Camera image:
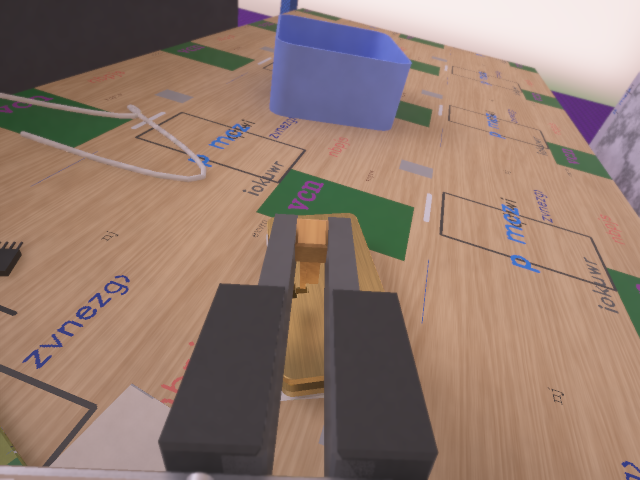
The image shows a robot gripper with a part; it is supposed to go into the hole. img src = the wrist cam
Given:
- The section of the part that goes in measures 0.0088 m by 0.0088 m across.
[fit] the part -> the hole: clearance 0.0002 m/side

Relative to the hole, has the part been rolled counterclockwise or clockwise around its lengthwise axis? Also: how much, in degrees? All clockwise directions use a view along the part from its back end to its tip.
10° clockwise

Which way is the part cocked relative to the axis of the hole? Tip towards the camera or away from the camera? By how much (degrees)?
20° away

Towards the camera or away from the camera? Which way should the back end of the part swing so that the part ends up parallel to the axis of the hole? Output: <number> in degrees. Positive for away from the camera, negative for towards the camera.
+20

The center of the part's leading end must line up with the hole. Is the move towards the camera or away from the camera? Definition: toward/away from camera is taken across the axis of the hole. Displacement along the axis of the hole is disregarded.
away

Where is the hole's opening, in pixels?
(298, 290)

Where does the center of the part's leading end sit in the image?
(309, 280)

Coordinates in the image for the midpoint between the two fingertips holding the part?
(311, 239)

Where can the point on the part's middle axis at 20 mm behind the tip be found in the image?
(310, 263)

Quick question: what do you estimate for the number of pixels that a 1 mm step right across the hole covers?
1.9

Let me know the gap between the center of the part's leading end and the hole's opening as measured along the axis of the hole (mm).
13.3

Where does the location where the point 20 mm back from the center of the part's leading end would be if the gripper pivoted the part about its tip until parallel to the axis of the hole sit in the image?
(310, 251)

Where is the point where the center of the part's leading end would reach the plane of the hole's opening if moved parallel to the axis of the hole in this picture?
(308, 298)

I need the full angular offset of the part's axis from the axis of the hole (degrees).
20
